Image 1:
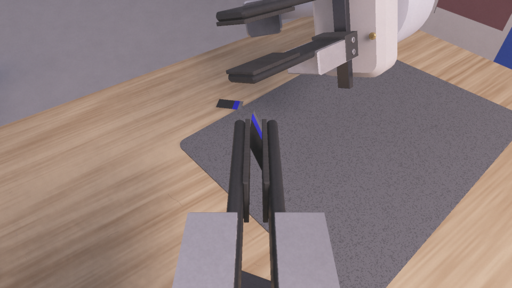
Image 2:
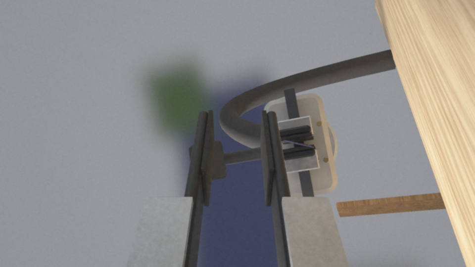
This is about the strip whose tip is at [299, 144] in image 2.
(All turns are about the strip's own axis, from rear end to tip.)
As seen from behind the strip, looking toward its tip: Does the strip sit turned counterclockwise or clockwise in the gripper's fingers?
counterclockwise
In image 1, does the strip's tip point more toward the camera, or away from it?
away
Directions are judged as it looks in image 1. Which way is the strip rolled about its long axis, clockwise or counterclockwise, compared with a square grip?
counterclockwise
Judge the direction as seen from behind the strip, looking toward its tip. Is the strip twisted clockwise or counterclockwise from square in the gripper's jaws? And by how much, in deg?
counterclockwise, 23°
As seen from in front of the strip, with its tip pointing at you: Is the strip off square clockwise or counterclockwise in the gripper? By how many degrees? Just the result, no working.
clockwise, 23°
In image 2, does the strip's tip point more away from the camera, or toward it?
toward
